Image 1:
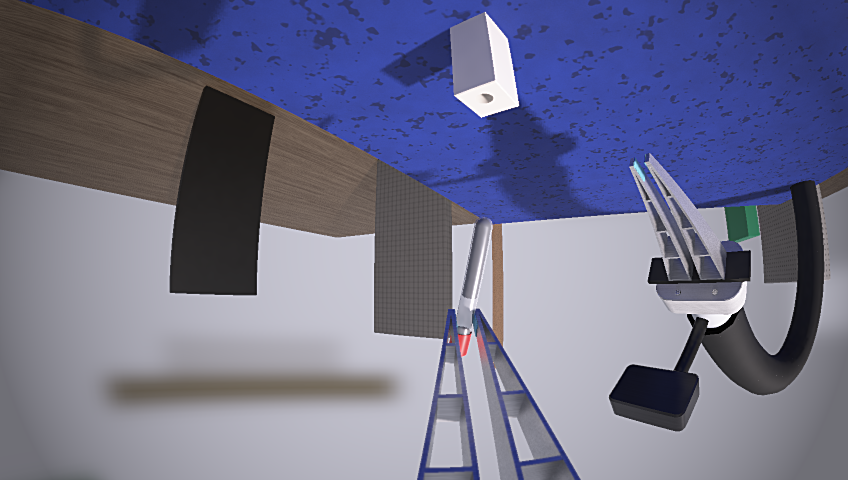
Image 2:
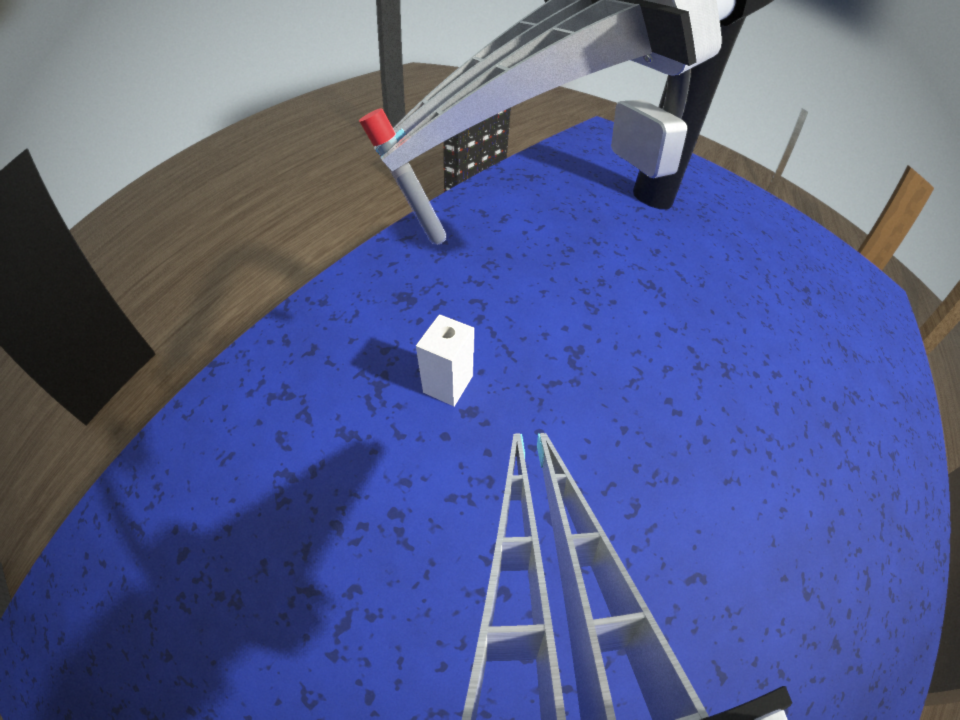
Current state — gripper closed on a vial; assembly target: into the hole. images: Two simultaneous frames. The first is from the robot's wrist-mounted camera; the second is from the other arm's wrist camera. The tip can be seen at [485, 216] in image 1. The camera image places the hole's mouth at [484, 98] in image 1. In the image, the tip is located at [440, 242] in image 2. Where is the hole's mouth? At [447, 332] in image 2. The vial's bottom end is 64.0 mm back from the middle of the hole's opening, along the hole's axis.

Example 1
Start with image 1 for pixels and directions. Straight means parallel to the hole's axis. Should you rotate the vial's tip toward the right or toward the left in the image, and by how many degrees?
Toward the left, 13°

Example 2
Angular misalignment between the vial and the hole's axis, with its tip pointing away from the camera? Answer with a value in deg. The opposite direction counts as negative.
-18
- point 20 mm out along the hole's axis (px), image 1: [487, 131]
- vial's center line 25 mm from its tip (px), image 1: [475, 268]
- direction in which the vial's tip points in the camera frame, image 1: [0.15, -0.96, -0.22]
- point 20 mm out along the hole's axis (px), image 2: [446, 309]
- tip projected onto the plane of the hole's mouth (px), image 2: [444, 328]
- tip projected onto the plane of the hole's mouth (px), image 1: [477, 98]
